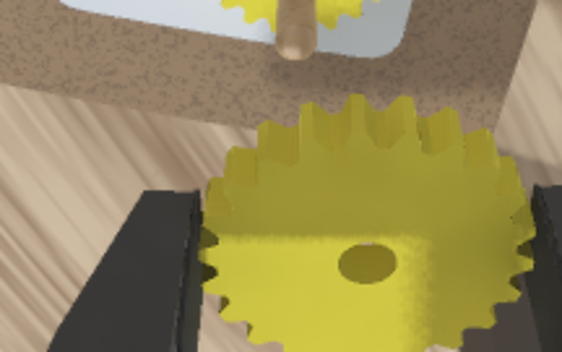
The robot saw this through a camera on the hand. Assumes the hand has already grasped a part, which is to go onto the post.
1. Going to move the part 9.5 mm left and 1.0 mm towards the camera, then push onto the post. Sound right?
Yes. It's already straight, so go ahead.
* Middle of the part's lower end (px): (364, 224)
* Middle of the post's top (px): (296, 46)
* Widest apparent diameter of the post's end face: 27 px
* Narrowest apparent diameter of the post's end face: 22 px
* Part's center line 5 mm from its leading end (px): (366, 249)
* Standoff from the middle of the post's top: 44.2 mm
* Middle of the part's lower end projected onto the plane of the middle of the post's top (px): (351, 50)
